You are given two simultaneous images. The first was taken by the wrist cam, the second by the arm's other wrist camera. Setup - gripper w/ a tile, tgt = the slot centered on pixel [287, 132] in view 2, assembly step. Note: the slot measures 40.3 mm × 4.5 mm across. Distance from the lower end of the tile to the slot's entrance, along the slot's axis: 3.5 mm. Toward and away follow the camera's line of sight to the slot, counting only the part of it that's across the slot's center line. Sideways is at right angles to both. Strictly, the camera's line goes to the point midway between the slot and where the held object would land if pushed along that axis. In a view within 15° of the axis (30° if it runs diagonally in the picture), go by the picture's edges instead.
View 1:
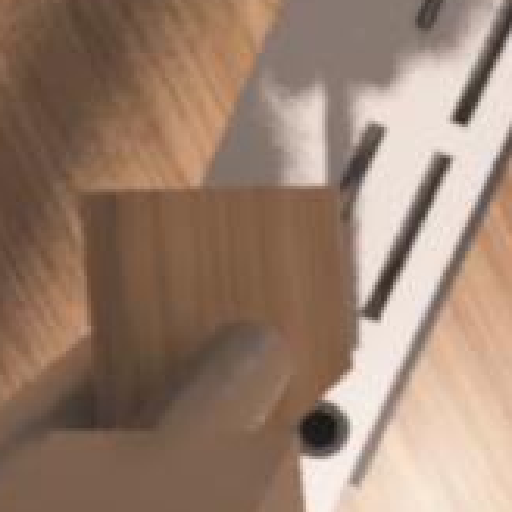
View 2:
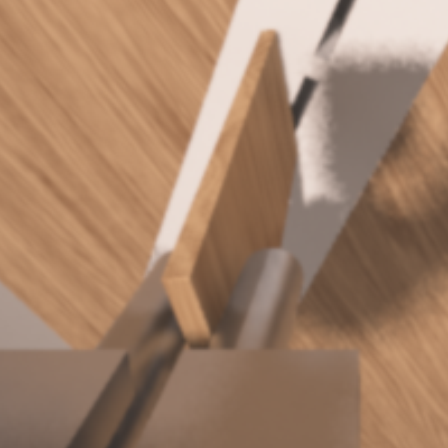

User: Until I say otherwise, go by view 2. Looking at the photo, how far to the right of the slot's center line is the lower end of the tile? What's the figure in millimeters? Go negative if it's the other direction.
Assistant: -6.2
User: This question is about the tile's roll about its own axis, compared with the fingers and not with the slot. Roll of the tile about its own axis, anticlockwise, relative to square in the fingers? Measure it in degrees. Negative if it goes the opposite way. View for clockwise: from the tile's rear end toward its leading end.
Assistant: 4
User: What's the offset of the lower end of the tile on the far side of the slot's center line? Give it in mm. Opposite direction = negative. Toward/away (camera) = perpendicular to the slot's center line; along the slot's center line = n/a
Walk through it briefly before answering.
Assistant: Leading end at (281, 94), slot at (287, 132)
Gap along the axis ≈ 3.5 mm
Pushed straight in, it lands at (283, 88)
Its miss has a component of 38.6 px nearer to the camera
Scale that way ≈ 2.89 px/mm
Offset = 38.6 / 2.89 = 13.4 mm
So: -13.4
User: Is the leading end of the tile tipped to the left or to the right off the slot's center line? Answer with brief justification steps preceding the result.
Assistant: Leading end at (281, 94)
50 mm back along its center line: (248, 217)
If it were straight, that would be at (225, 209)
The difference has a component of 24.3 px to the right
At about 4.99 px/mm, that's 24.3 / 4.99 = 4.9 mm
Its rear end leans asin(4.9 / 50) = 6° that way, so its leading end points to the left
So: Left
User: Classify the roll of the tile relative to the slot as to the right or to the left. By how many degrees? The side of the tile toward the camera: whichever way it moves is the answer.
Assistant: Left, 29°
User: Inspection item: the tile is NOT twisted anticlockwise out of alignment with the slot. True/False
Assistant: False
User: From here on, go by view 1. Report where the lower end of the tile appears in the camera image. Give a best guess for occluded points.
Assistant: (338, 277)
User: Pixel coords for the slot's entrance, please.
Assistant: (340, 207)
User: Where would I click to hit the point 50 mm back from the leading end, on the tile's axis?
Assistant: (241, 320)
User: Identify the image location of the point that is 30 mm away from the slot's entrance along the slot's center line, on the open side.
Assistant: (307, 221)
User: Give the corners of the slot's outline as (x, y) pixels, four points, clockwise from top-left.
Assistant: (368, 118), (388, 127), (312, 295), (292, 287)
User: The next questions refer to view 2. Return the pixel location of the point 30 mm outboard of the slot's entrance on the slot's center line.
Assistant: (262, 194)
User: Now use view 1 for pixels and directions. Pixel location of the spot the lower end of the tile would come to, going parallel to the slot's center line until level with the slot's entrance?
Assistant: (341, 274)
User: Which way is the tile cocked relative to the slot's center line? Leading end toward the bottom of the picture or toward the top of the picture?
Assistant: Down
